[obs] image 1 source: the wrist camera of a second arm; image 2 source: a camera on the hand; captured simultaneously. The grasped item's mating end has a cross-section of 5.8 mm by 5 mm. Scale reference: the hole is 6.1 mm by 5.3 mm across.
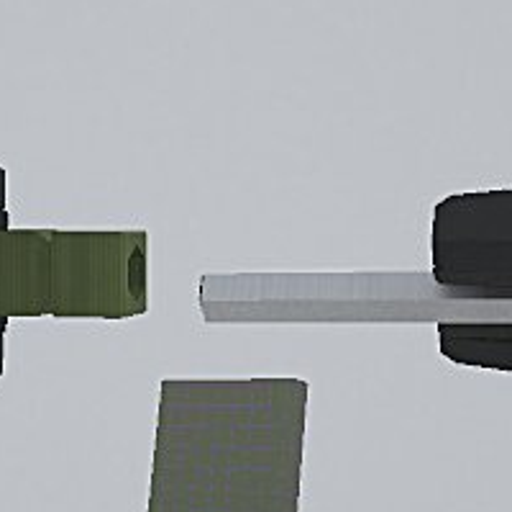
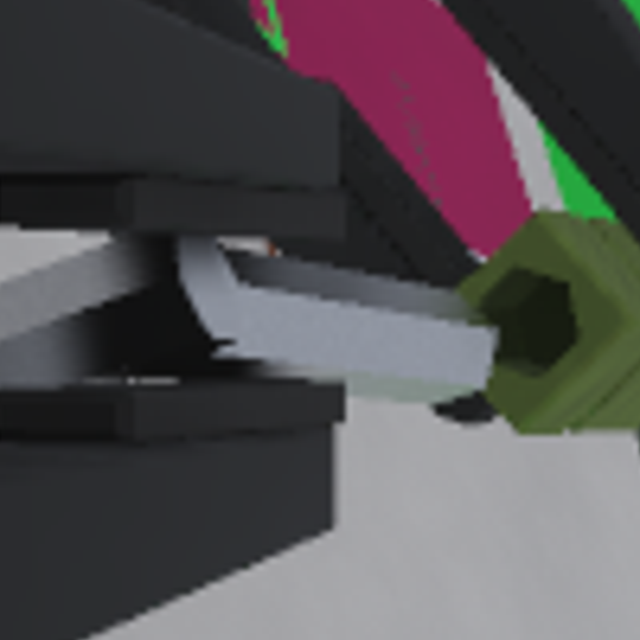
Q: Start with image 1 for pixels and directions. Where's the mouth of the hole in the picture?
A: (136, 273)

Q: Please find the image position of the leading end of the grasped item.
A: (206, 295)

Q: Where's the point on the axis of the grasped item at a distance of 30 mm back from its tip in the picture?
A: (505, 294)

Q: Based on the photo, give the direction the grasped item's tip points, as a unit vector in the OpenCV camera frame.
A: [-0.94, 0.02, 0.34]

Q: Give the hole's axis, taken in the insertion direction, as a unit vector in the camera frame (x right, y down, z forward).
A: [-0.95, -0.01, 0.31]

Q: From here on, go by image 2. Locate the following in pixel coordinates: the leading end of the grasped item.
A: (448, 349)

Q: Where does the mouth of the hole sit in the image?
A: (526, 322)

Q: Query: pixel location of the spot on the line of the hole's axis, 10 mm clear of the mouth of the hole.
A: (463, 318)

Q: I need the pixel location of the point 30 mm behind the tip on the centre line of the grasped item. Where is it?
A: (200, 311)

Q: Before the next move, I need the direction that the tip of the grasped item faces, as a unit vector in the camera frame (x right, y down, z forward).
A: [0.26, 0.06, 0.96]

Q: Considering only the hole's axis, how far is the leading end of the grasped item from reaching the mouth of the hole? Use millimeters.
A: 7.6 mm

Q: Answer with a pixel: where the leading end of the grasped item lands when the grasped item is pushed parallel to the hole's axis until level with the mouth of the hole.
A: (496, 350)

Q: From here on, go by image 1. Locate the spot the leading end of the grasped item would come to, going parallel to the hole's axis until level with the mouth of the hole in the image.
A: (136, 294)

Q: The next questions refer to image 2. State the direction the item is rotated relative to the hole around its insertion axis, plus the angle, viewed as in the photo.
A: clockwise, 24°

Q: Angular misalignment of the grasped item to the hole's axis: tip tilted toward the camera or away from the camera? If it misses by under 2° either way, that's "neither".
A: neither

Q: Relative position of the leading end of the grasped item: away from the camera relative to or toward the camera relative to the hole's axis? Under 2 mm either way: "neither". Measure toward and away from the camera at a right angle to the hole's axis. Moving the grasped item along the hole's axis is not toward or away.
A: neither

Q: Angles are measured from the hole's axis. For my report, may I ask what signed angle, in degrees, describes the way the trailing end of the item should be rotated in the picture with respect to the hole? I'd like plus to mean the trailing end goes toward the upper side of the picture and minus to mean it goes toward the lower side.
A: -2°

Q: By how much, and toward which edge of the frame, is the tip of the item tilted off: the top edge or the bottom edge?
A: 2° toward the bottom edge
